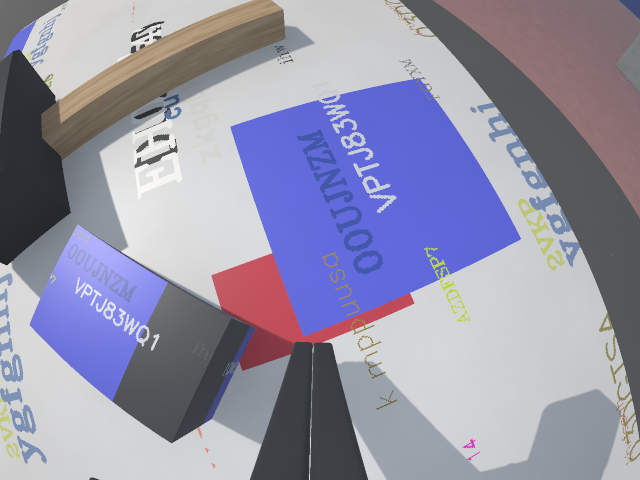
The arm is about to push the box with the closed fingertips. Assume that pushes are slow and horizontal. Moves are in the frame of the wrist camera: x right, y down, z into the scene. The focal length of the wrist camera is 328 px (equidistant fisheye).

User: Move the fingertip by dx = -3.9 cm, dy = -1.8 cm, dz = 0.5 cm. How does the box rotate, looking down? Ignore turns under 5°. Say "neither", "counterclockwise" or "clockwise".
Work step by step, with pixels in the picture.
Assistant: The push goes from (312, 354) to (198, 295).
In the picture, it goes mostly left.
The center of mass is at (140, 330). Projected to the push's height, it's at (144, 331).
The push's line passes above the center of mass.
Pushing left, above the center of mass, turns it counterclockwise.
Answer: counterclockwise
